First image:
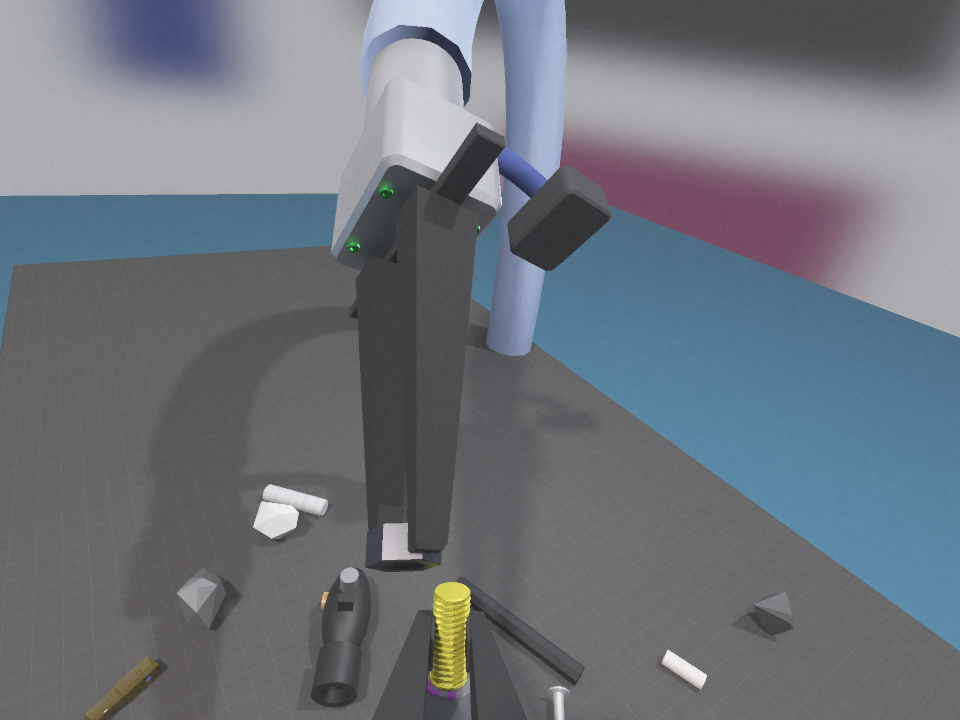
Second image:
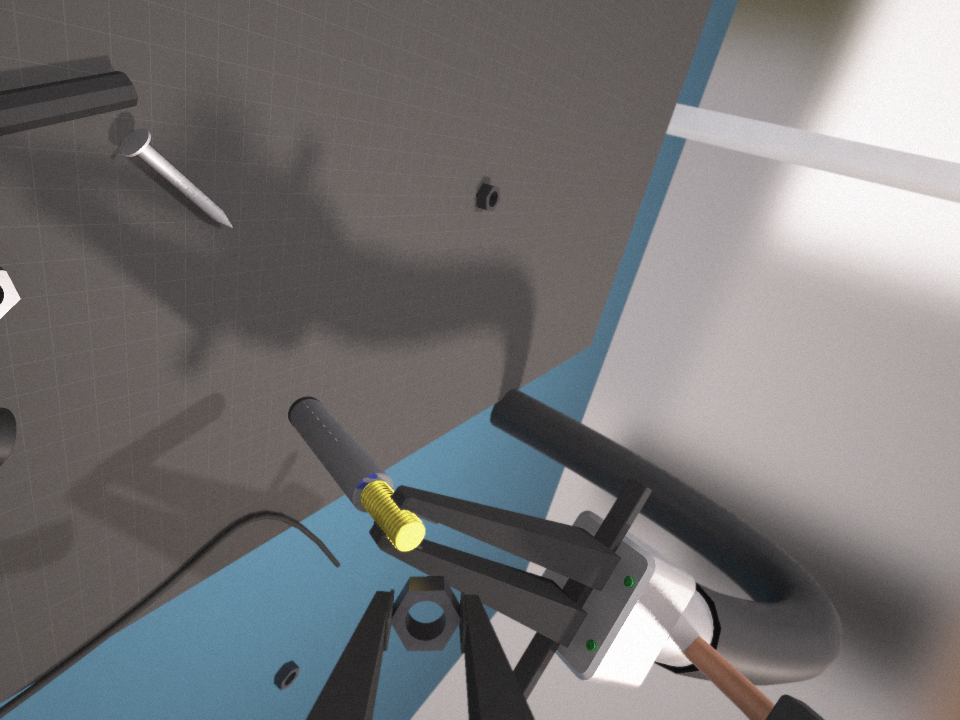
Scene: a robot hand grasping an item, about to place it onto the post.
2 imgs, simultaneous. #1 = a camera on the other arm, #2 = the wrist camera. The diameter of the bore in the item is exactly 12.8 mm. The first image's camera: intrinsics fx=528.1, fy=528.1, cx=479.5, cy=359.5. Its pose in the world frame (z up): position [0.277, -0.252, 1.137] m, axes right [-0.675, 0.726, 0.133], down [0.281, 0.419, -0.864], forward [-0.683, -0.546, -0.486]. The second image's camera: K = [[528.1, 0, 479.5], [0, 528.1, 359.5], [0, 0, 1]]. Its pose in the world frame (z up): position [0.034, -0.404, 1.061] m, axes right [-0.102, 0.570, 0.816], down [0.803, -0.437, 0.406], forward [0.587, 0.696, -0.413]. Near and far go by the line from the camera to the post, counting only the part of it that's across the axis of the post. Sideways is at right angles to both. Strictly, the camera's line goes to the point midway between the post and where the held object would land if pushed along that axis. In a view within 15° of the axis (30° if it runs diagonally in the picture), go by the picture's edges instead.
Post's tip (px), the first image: (452, 590)
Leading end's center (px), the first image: (403, 566)
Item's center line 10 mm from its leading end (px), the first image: (404, 531)
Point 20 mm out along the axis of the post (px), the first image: (455, 529)
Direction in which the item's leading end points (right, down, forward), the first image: [0.05, 0.86, -0.50]
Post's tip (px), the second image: (410, 536)
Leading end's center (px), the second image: (426, 604)
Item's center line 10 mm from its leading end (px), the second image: (425, 620)
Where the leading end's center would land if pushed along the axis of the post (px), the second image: (408, 580)
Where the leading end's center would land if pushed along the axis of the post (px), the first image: (401, 607)

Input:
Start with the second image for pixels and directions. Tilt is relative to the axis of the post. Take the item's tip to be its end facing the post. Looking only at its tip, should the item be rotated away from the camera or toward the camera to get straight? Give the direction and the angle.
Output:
Toward the camera, 31°

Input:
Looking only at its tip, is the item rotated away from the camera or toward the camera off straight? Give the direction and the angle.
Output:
Away from the camera, 31°

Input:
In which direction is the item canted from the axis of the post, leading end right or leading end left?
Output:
Right

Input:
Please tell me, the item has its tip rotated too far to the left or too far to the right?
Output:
Too far to the right.

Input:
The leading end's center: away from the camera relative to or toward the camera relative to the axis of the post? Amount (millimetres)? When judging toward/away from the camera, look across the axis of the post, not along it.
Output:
16 mm away

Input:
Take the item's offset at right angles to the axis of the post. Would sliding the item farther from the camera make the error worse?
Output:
Yes

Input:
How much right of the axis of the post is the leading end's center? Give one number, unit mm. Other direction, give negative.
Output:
-9

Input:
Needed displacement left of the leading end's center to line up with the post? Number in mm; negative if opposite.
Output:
-9

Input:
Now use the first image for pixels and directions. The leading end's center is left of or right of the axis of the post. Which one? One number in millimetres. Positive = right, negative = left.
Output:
-15
